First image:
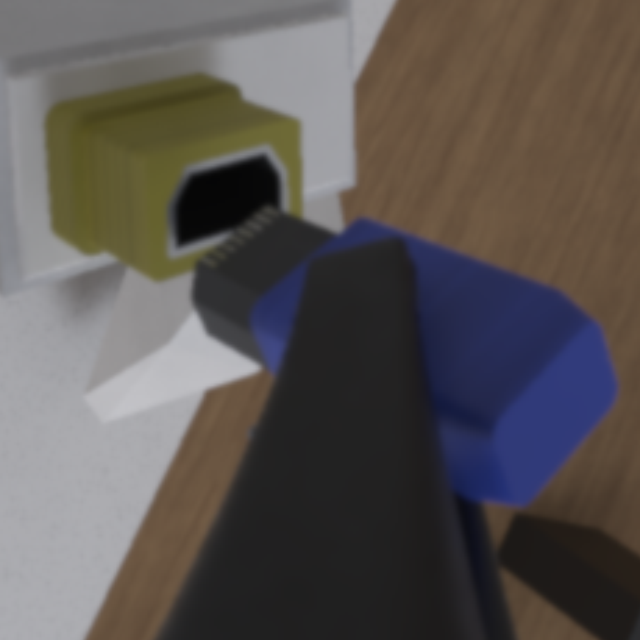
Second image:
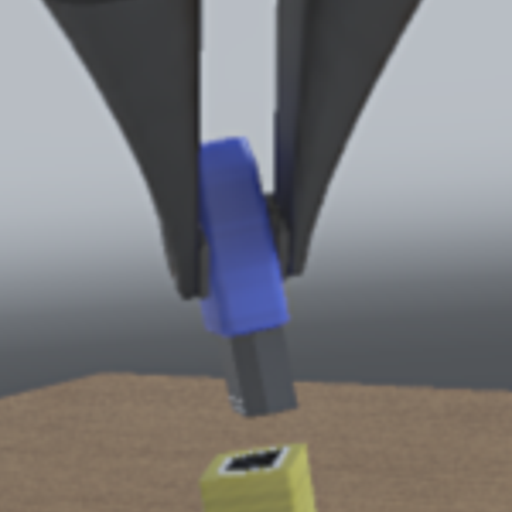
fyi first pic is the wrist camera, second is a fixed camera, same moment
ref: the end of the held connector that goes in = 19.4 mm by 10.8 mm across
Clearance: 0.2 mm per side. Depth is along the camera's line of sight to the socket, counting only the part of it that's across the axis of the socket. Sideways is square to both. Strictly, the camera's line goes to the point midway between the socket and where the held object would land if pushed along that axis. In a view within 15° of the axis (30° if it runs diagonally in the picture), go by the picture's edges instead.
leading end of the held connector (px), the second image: [263, 409]
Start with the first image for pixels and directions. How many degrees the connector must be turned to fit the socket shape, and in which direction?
21° clockwise
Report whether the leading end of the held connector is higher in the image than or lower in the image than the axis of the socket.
lower
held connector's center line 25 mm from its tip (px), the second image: [240, 294]
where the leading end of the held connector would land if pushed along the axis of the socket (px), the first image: [198, 237]
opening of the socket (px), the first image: [229, 197]
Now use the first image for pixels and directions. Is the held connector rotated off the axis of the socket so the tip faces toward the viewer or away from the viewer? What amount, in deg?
2° away
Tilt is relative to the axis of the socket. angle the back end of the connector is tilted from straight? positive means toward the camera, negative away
+2°
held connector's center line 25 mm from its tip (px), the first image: [358, 316]
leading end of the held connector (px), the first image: [244, 262]
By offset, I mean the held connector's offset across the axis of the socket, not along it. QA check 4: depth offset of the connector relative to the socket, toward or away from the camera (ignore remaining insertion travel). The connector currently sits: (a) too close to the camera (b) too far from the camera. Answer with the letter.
a
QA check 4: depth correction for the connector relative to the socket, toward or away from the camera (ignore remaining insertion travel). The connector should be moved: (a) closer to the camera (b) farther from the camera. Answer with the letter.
b
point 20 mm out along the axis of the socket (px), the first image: [311, 235]
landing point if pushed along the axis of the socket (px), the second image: [272, 464]
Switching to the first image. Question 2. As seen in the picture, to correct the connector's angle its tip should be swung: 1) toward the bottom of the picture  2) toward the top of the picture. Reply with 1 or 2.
2
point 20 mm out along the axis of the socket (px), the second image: [238, 370]
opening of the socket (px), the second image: [253, 461]
